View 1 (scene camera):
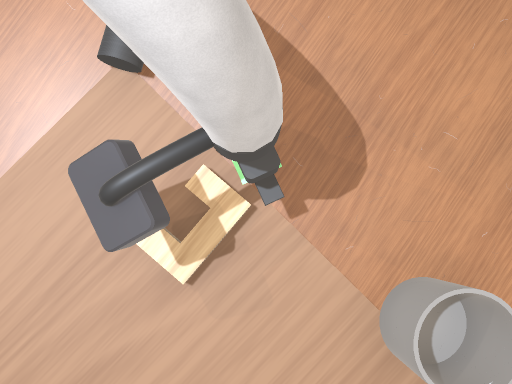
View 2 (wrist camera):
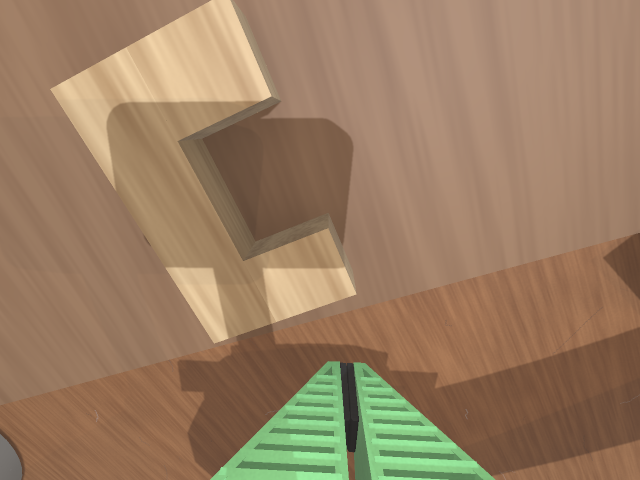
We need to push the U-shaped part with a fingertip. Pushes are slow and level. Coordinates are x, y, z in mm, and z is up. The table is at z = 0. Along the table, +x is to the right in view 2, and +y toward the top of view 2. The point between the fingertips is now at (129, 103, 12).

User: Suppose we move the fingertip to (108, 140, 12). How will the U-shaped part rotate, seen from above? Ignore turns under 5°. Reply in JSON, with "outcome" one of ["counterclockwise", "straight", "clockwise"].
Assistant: {"outcome": "straight"}
